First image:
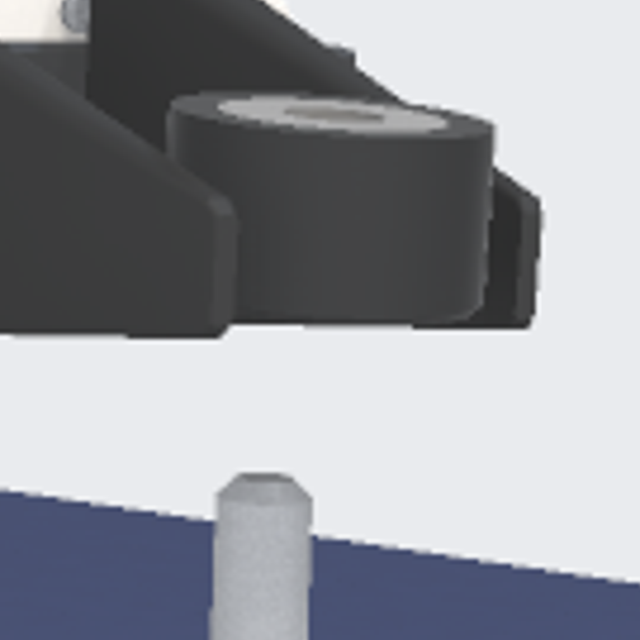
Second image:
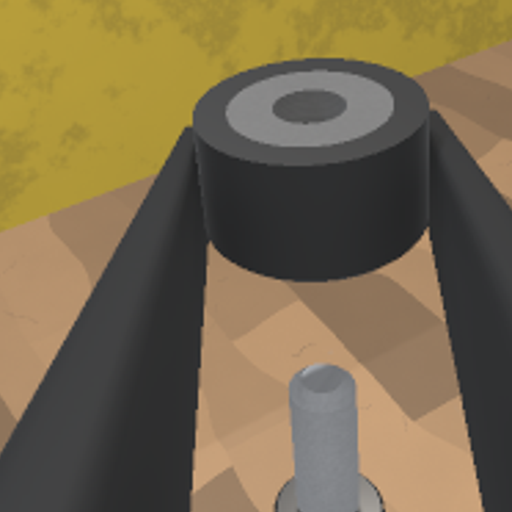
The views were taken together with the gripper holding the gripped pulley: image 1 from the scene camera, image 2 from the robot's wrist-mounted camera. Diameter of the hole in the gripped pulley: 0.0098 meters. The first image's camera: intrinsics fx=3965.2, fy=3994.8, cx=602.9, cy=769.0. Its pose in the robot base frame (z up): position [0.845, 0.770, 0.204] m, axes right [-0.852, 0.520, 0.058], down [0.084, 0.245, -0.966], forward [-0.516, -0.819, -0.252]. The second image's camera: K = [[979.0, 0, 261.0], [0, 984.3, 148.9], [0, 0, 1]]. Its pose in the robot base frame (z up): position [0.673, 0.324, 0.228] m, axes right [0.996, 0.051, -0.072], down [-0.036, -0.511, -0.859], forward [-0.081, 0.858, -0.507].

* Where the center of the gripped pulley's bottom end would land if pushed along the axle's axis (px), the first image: [314, 498]
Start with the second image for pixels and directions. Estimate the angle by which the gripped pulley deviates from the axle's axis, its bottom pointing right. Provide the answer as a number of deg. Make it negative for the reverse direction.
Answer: 1
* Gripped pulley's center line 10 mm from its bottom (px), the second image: [312, 155]
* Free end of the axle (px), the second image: [321, 377]
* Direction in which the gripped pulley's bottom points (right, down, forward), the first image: [-0.08, 0.96, 0.27]
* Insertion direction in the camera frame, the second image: [0.07, 0.86, 0.51]
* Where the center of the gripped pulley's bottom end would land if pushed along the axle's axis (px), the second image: [322, 326]
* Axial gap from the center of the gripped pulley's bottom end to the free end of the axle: 0.0193 m
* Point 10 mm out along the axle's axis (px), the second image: [318, 322]
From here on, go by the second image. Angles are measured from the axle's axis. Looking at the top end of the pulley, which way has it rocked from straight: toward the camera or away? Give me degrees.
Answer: Away from the camera, 2°
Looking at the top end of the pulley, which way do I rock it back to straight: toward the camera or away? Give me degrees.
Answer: Toward the camera, 2°
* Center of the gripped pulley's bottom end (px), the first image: [322, 298]
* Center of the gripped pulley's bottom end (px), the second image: [316, 218]
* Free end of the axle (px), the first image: [265, 477]
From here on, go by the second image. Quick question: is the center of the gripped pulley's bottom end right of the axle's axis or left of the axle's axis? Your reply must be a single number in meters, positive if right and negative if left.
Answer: 0.0005
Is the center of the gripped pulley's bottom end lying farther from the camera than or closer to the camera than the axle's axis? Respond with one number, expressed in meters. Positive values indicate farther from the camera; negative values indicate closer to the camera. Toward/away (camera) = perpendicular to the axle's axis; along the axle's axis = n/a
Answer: 0.0107
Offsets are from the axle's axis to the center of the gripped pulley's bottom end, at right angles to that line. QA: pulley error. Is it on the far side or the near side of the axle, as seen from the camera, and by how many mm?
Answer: Far side, 10.7 mm
